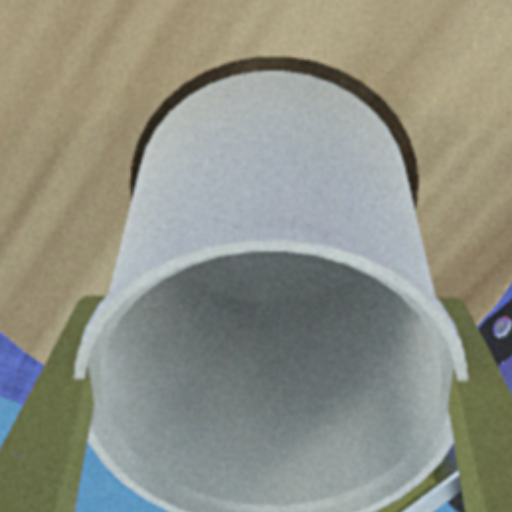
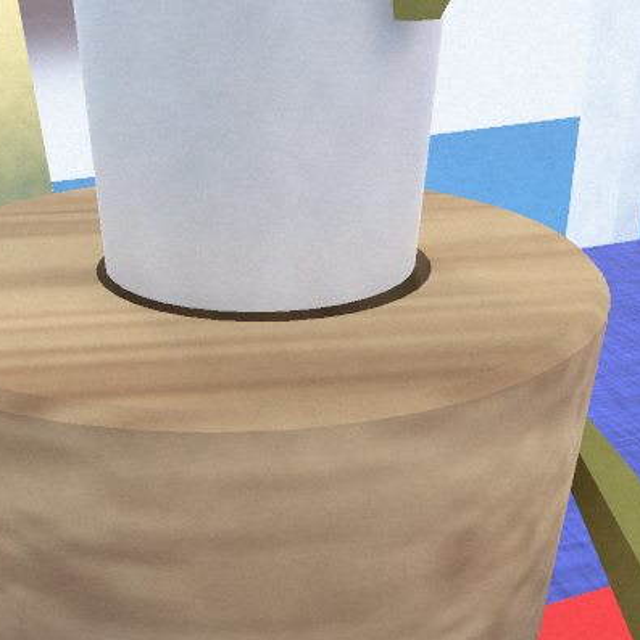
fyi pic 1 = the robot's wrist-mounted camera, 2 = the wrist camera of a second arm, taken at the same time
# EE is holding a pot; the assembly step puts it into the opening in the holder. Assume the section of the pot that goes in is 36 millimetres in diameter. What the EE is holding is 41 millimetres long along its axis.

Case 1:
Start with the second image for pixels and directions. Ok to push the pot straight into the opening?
Yes. It's lined up and straight, so guide it straight in.
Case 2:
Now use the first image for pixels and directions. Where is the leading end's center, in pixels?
(272, 197)
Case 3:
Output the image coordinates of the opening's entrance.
(274, 194)
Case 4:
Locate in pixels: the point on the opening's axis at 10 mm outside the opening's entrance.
(274, 235)
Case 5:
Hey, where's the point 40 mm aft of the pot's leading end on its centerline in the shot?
(271, 397)
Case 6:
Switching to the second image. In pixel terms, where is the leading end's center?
(259, 257)
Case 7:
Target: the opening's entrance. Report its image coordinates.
(262, 260)
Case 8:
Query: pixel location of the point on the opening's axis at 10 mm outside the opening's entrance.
(262, 173)
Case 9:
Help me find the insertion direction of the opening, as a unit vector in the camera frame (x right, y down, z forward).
[0.02, 0.87, 0.49]
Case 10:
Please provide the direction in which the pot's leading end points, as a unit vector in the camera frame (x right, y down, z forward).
[0.02, 0.87, 0.49]
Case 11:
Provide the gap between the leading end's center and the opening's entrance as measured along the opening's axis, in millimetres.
0 mm
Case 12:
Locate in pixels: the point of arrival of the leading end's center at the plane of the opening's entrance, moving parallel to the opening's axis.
(259, 260)
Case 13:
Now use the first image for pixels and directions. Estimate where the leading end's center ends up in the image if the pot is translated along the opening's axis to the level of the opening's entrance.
(272, 196)
